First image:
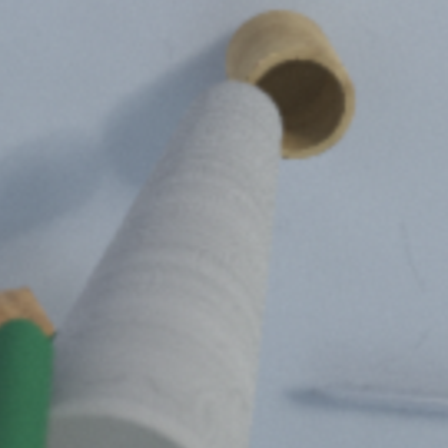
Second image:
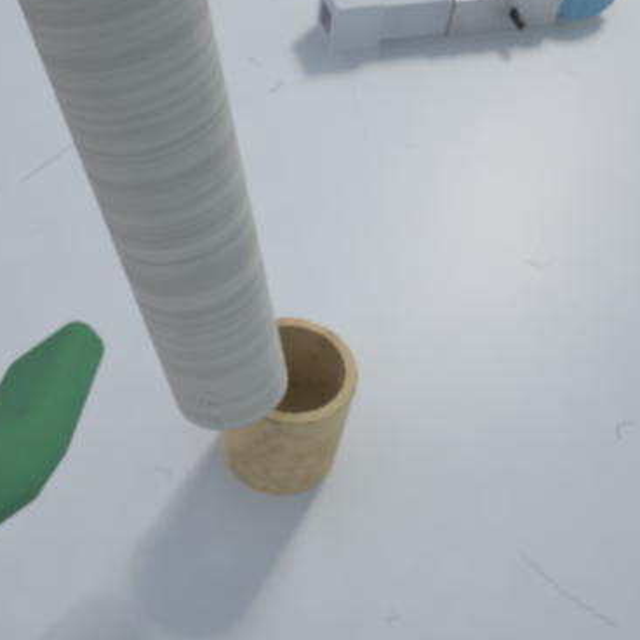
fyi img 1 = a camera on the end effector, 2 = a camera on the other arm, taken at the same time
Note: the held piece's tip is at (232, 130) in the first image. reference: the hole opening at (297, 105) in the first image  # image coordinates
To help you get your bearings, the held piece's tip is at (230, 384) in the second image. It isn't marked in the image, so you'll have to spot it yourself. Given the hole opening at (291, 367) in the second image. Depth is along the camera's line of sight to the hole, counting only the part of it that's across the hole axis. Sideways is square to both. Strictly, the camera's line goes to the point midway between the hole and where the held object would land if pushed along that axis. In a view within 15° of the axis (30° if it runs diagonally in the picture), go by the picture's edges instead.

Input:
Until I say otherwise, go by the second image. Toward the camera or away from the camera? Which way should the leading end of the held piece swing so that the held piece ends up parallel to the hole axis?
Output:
away

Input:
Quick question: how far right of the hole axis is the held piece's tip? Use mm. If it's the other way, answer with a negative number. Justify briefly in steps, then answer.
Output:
Leading end at (230, 384), hole at (291, 367)
Gap along the axis ≈ 5.6 mm
Pushed straight in, it lands at (229, 404)
Its miss has a component of 57.6 px left
Scale that way ≈ 6.16 px/mm
Offset = 57.6 / 6.16 = 9.4 mm
=> -9.4

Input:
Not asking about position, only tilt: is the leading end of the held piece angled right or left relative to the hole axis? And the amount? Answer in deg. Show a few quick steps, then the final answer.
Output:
Leading end at (230, 384)
50 mm back along its center line: (139, 81)
If it were straight, that would be at (246, 102)
The difference has a component of 113.2 px left
At about 9.64 px/mm, that's 113.2 / 9.64 = 11.7 mm
Its back end leans asin(11.7 / 50) = 14° that way, so its leading end points right
=> right, 14 deg

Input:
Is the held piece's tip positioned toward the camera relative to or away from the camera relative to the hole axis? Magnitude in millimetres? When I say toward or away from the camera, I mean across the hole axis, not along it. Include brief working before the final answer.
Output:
The second image: leading end at (230, 384), hole at (291, 367)
The first image: leading end at (232, 130), hole at (297, 105)
Let g be the gap along the axis, d the offset away from the second image's camera, and s the offset to the right in the second image
s ≈ -9.4 mm
In the second image it looks -4.1 mm out along the axis: 0.59 g + 0.8 d + 0.05 s = -4.1
In the first image it looks -0.4 mm out along the axis: 0.38 g - 0.53 d + 0.76 s = -0.4
Solving: g = 5.6 mm, d = -8.7 mm
=> toward, 8.7 mm

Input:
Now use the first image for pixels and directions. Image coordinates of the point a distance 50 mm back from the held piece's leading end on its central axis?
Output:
(210, 200)

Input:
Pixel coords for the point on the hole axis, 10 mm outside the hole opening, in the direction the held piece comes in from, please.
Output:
(305, 125)

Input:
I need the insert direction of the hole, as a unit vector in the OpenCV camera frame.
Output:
[0.04, -0.48, 0.87]

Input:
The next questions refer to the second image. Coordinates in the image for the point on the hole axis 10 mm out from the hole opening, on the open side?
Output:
(297, 329)

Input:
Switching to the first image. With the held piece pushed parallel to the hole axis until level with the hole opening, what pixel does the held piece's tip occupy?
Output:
(229, 118)

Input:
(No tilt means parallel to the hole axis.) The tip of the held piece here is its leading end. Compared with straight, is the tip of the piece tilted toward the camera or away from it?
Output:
The tip is tilted 13° away from the camera.

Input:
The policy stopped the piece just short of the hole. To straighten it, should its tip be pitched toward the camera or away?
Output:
Its tip should be pitched toward the camera.
